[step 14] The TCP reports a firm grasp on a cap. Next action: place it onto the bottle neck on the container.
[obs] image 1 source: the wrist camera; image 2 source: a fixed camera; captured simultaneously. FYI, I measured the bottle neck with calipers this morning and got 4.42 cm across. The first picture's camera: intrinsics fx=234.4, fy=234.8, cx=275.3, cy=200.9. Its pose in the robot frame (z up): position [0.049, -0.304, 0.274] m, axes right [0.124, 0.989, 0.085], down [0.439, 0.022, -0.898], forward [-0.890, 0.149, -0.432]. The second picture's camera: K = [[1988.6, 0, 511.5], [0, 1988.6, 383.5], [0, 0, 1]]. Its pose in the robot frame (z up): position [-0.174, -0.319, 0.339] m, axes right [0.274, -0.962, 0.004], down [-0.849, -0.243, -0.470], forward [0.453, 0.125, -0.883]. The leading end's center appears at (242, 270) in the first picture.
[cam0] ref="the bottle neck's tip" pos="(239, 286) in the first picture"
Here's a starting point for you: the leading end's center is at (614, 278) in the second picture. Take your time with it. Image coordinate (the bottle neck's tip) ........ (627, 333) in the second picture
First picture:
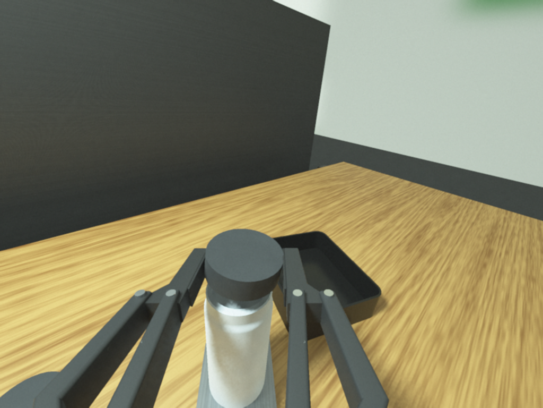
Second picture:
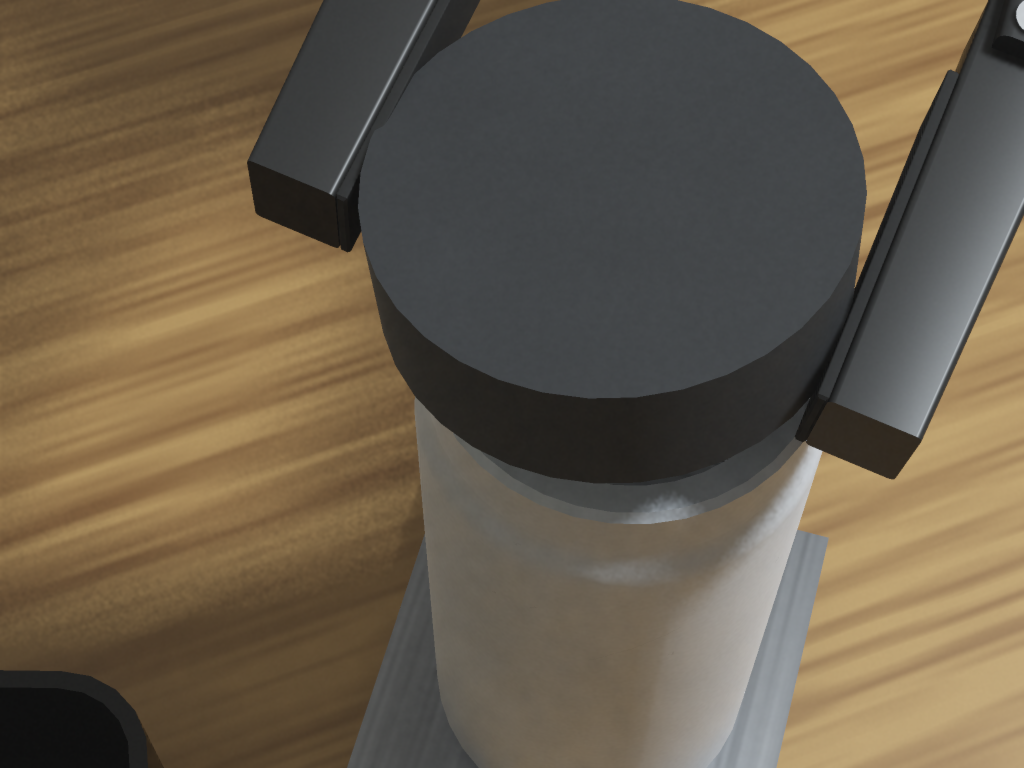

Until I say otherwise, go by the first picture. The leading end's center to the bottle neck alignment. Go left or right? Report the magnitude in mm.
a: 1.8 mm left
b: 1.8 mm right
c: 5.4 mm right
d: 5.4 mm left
a
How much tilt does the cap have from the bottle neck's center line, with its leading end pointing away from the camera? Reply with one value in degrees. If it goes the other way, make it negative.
3
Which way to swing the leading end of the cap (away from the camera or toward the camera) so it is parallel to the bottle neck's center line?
toward
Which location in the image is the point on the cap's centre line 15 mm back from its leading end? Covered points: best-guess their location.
(245, 252)
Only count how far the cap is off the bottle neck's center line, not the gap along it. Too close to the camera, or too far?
Too far.
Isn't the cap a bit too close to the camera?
No
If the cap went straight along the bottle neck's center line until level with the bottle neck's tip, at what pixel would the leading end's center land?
(242, 284)
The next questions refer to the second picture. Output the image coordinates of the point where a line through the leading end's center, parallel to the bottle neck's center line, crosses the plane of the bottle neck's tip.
(608, 339)
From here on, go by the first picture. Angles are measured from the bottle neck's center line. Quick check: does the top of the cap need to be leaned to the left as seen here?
Yes.
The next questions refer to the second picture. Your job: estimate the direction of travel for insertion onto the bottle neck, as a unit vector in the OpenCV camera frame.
[0.00, 0.47, 0.88]
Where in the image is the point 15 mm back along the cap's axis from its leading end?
(610, 187)
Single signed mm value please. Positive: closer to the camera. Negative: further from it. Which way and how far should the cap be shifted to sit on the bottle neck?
-1.0
